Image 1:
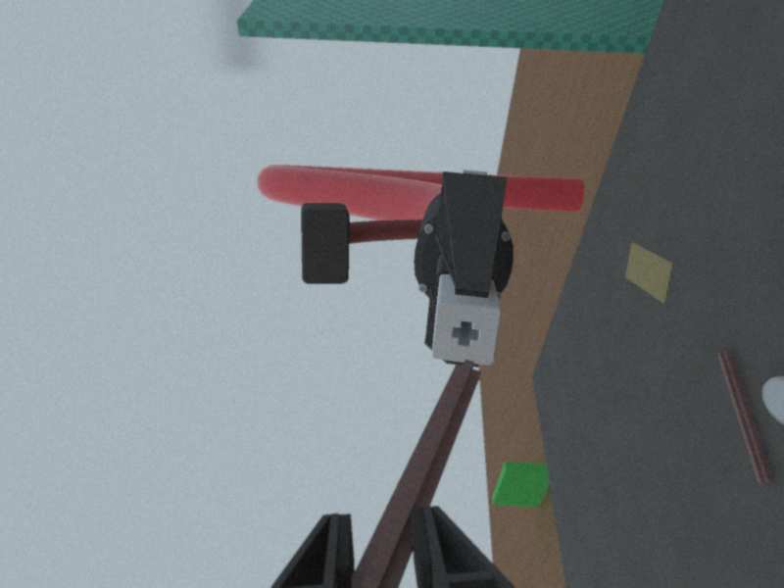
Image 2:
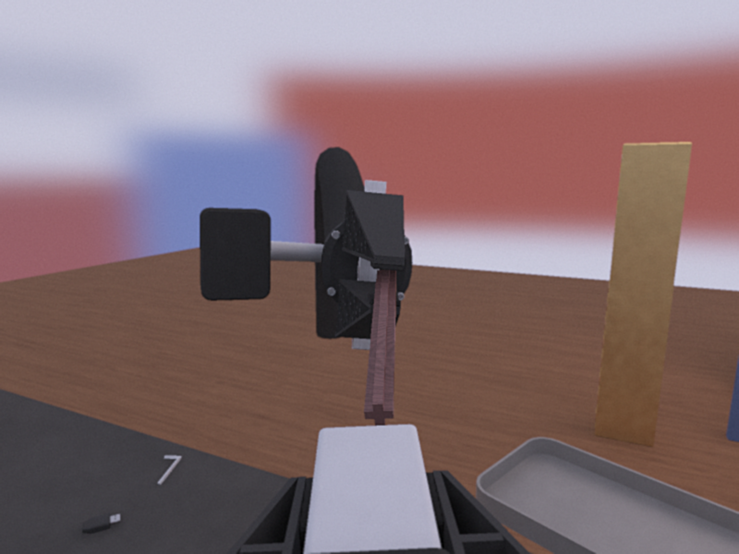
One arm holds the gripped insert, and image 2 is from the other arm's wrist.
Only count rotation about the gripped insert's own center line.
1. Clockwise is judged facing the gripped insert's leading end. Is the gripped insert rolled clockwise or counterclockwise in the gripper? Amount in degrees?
counterclockwise, 9.3°
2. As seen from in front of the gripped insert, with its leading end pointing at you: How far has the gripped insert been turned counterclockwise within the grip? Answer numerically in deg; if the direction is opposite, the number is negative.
9.3
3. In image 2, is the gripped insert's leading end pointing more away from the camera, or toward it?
toward
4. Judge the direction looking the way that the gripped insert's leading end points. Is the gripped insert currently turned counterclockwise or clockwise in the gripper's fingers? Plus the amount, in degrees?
clockwise, 9.3°
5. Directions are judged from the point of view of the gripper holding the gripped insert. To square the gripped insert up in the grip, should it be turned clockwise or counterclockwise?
counterclockwise
